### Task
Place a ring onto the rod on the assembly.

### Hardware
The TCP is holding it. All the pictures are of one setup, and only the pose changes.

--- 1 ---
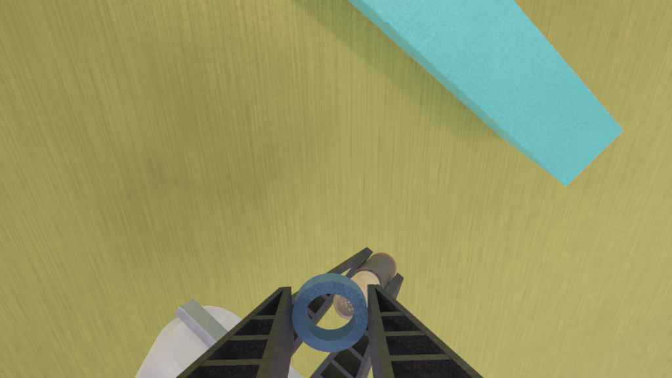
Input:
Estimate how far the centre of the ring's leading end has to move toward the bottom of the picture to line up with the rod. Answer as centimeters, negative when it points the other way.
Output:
0.03
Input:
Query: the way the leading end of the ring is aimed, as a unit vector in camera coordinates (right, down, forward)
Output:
[0.00, -0.19, 0.98]

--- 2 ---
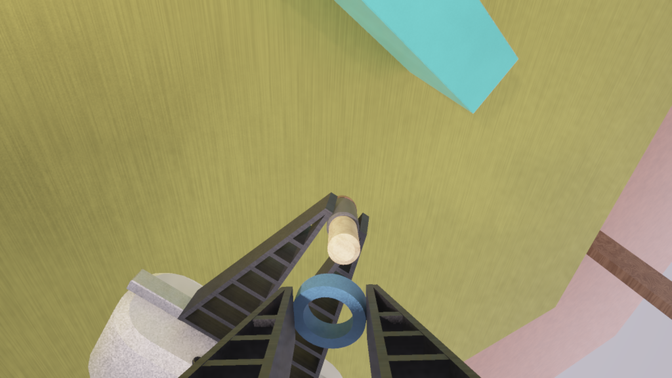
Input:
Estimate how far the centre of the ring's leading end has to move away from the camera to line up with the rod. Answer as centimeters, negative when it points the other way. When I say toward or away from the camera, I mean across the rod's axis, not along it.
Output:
-1.24
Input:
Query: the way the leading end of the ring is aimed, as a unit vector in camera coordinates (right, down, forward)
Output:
[0.15, -0.38, 0.91]

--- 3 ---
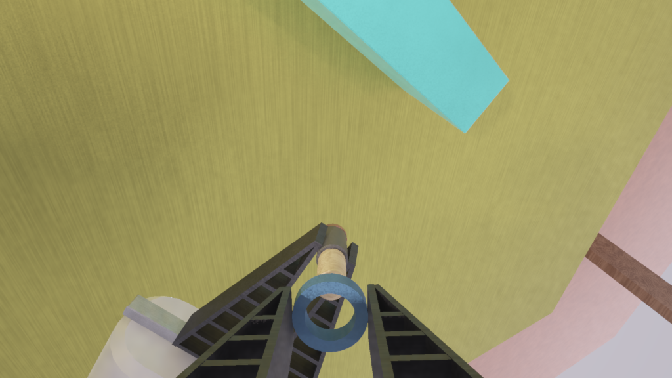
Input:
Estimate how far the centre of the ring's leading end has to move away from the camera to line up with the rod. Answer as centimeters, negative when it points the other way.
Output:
0.00
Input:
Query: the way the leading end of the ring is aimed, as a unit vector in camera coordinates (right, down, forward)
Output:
[0.00, -0.19, 0.98]
